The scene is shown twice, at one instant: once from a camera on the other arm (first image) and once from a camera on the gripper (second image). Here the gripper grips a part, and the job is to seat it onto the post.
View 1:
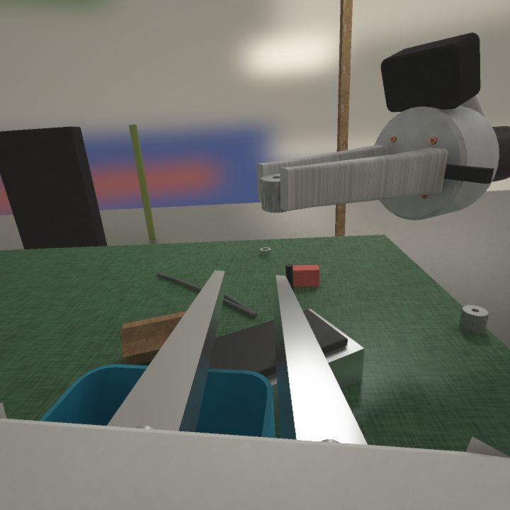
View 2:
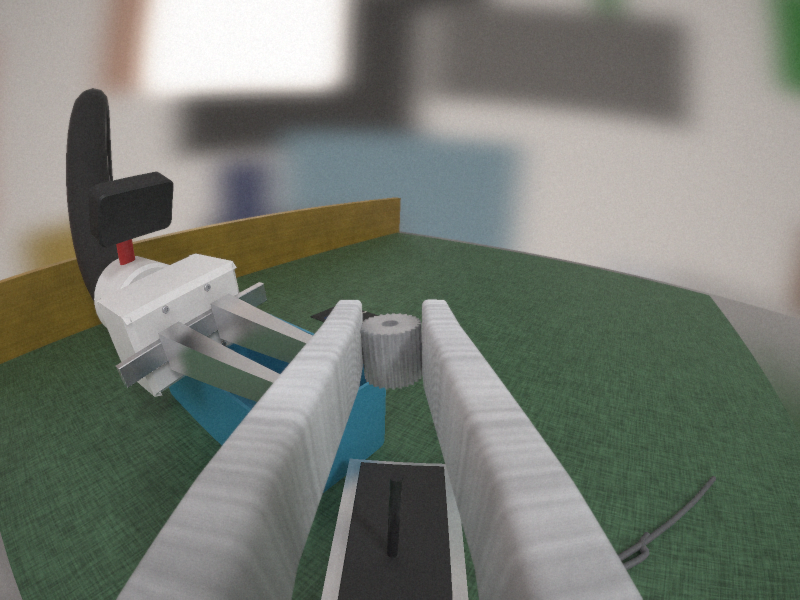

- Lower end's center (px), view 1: (277, 207)
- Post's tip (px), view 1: (289, 265)
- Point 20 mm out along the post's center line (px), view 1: (288, 237)
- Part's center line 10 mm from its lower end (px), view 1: (277, 191)
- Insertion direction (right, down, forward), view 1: [0.06, 0.94, 0.34]
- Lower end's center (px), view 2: (394, 374)
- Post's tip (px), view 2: (396, 477)
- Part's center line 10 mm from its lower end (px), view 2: (391, 348)
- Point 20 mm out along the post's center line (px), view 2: (398, 439)
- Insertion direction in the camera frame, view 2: [-0.04, 0.93, 0.36]
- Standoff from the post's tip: 42.0 mm
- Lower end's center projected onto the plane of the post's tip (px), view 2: (390, 461)
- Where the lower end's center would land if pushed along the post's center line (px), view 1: (280, 269)
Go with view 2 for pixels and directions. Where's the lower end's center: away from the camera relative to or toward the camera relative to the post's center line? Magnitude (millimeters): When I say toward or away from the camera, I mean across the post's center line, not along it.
8.7 mm away
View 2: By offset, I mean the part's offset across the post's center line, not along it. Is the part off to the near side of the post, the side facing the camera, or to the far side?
far
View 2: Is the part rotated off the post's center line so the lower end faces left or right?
Right
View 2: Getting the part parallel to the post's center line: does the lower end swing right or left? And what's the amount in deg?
6° left
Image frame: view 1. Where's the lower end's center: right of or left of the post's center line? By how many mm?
6.2 mm left
